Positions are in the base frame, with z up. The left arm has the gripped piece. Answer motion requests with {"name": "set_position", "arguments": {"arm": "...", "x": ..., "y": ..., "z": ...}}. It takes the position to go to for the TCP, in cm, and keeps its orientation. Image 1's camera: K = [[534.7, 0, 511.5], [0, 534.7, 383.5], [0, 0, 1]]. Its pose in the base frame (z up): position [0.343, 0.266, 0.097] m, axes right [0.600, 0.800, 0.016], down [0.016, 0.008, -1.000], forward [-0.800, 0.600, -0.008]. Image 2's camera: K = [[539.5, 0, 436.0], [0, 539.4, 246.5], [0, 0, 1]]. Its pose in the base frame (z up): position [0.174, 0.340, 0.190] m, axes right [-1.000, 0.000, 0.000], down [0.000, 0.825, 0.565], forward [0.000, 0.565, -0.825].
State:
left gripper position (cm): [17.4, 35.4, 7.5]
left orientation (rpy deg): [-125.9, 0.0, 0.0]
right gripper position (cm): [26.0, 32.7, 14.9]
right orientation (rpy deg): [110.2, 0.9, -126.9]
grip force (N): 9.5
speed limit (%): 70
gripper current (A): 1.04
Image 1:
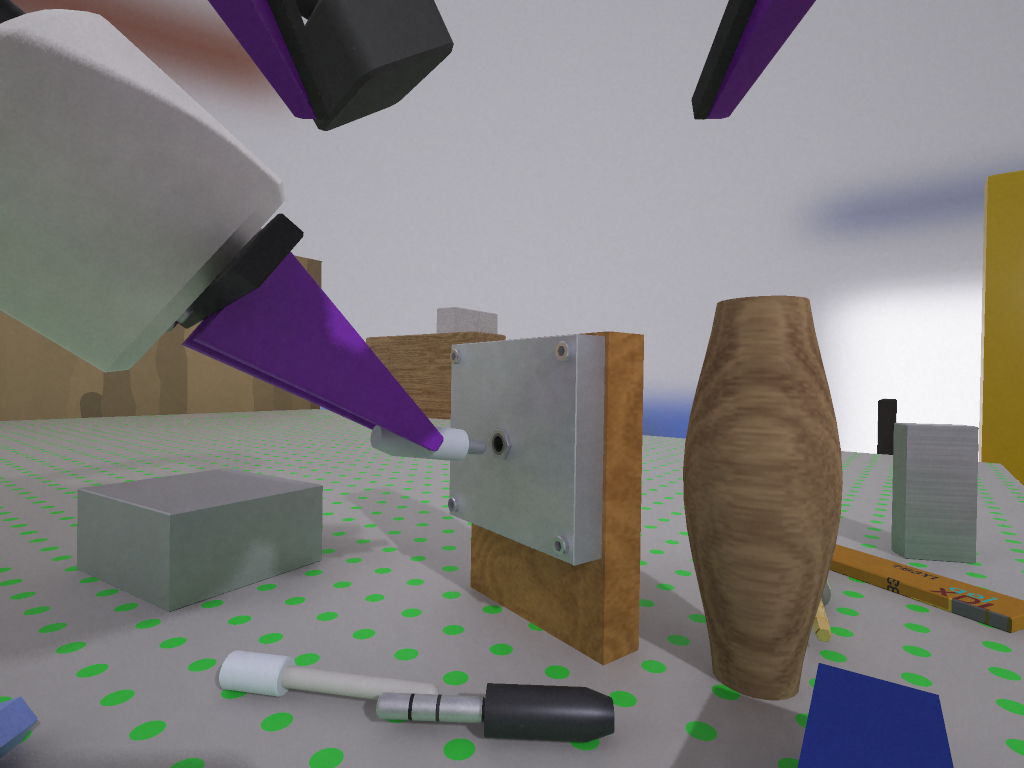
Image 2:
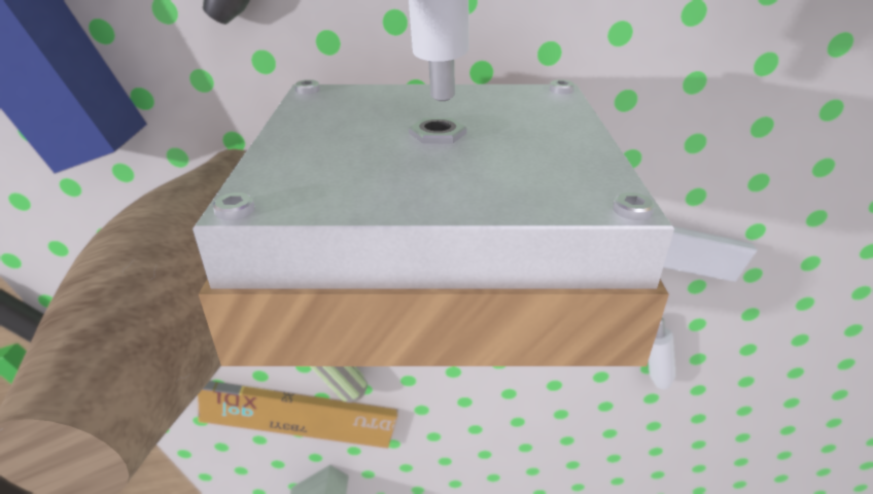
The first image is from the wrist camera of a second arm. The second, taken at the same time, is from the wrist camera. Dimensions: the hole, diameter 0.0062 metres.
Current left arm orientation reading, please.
[-125.9, 0.0, 0.0]

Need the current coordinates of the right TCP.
[26.0, 32.7, 14.9]

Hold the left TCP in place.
{"name": "set_position", "arguments": {"arm": "left", "x": 17.4, "y": 35.4, "z": 7.5}}

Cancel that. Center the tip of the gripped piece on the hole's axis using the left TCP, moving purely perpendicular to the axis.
{"name": "set_position", "arguments": {"arm": "left", "x": 17.5, "y": 35.4, "z": 7.6}}
